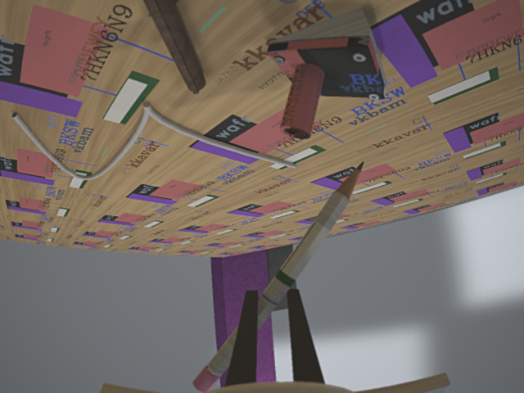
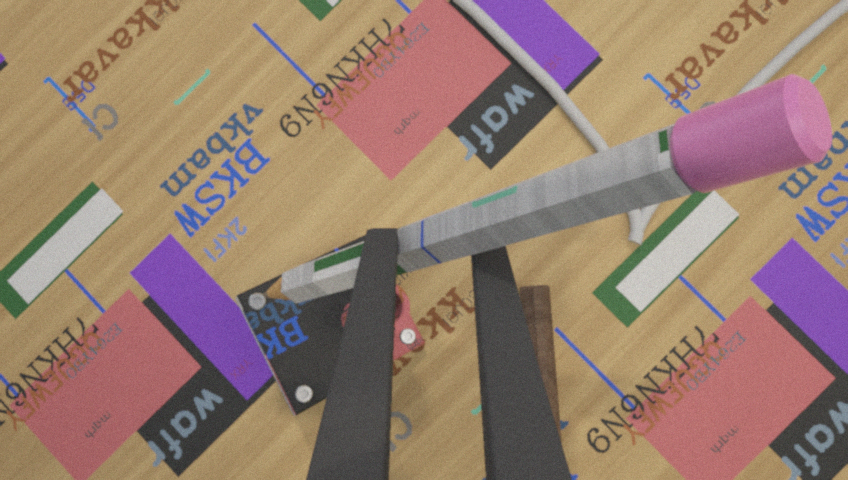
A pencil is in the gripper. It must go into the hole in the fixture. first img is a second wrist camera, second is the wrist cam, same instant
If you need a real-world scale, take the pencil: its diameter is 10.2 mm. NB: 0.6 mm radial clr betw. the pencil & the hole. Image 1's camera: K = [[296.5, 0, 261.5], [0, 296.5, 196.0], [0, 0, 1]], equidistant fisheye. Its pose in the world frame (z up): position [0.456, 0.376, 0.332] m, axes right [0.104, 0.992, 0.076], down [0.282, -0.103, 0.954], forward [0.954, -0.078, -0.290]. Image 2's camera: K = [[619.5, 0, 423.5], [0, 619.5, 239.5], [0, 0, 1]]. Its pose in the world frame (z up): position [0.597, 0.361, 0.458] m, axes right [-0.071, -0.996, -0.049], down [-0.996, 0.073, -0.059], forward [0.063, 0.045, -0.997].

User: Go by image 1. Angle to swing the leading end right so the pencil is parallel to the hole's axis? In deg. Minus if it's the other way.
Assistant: -20
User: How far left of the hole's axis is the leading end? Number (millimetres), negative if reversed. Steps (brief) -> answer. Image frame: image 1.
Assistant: Leading end at [363, 162], hole at [294, 133]
Gap along the axis ≈ 5.0 mm
Pushed straight in, it lands at [365, 152]
Its miss has a component of 73.0 px right
Scale that way ≈ 1.95 px/mm
Offset = 73.0 / 1.95 = 37.4 mm
So: -37.4
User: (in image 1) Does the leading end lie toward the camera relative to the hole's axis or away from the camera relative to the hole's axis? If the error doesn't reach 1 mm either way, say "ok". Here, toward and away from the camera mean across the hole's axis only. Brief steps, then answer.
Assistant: Image 1: leading end at [363, 162], hole at [294, 133]
Image 2: leading end at [264, 295], hole at [385, 306]
Let g be the gap along the axis, d the offset away from image 1's camera, and s the offset to the right in image 1
s ≈ 37.5 mm
In image 1 it looks 5.1 mm out along the axis: 0.95 g + 0.32 d - 0.04 s = 5.1
In image 2 it looks -20.7 mm across the axis (down is positive): -0.91 d - 0.4 s = -20.7
Solving: g = 4.8 mm, d = 6.3 mm
So: Away
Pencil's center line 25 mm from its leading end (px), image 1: [337, 201]
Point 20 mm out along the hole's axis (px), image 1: [285, 170]
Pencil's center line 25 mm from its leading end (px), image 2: [302, 282]
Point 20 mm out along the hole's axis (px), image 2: [401, 297]
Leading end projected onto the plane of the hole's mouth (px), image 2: [263, 297]
